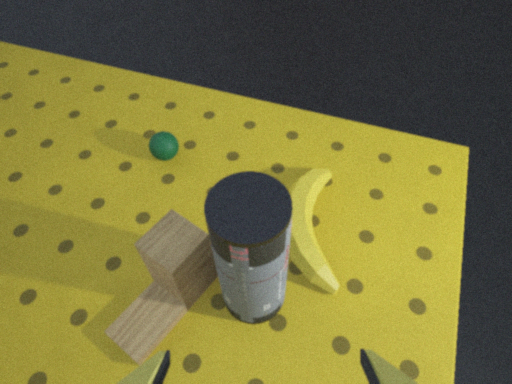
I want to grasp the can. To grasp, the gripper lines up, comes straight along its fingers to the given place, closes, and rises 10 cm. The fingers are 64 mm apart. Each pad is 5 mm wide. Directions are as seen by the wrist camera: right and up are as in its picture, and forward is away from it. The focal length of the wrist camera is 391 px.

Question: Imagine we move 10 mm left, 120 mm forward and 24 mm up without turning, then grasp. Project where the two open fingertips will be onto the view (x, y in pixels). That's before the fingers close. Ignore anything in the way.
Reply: [195, 242] and [294, 241]

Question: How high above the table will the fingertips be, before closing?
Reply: 104 mm

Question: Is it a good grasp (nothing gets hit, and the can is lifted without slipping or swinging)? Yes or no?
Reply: Yes
